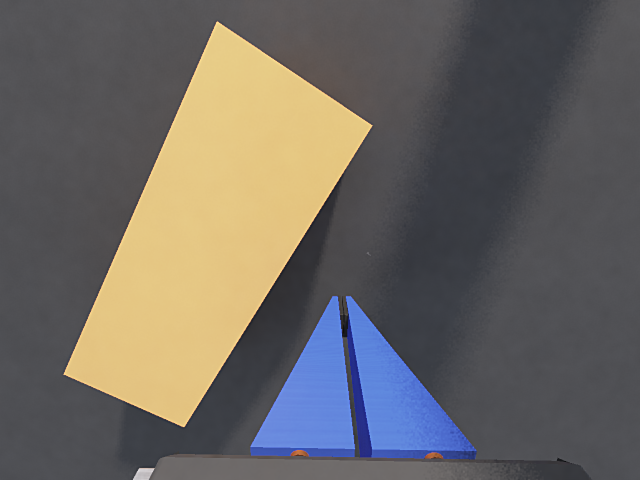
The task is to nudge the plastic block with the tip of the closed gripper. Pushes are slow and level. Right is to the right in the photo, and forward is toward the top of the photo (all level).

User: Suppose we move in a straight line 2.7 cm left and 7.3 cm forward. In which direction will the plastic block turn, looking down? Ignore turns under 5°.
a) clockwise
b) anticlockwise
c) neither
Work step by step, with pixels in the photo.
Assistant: The push goes from (341, 306) to (291, 181).
In the photo, it goes mostly up.
The center of mass is at (220, 242).
The push's line passes right of the center of mass.
Pushing up, right of the center of mass, turns it counterclockwise.
Answer: b
